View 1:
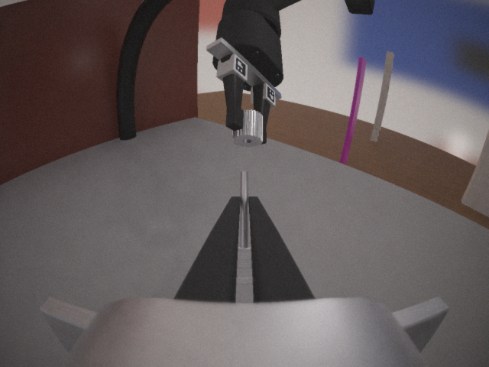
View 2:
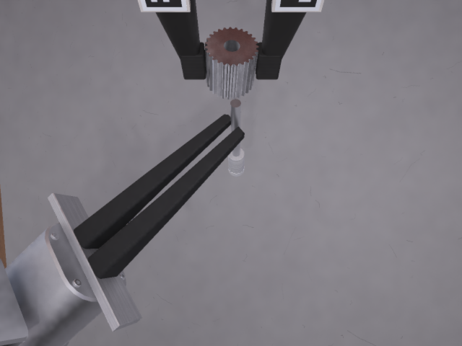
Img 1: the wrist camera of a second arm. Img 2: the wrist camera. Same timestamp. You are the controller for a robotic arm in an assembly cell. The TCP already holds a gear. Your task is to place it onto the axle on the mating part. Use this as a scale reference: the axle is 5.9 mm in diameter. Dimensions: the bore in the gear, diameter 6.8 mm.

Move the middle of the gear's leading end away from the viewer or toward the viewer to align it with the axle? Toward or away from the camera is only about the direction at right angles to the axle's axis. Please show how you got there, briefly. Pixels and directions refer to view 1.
View 1: leading end at (247, 141), axle at (244, 172)
View 2: leading end at (229, 80), axle at (235, 103)
Let g be the gap along the axis, d the offset away from view 1's camera, and s the offset to the right in view 1
s ≈ 2.1 mm
In view 1 it looks 22.9 mm out along the axis: 0.97 g - 0.23 d = 22.9
In view 2 it looks -2.6 mm across the axis (right is positive): 0.82 d + 0.57 s = -2.6
Solving: g = 22.5 mm, d = -4.6 mm
Final answer: away
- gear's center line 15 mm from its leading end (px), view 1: (247, 123)
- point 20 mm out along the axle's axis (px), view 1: (244, 146)
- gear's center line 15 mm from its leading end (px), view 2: (231, 56)
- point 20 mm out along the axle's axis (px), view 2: (235, 77)
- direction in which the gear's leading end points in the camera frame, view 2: [-0.04, 0.45, 0.89]
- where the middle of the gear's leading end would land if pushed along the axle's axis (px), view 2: (230, 109)
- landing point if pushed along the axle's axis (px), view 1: (247, 170)
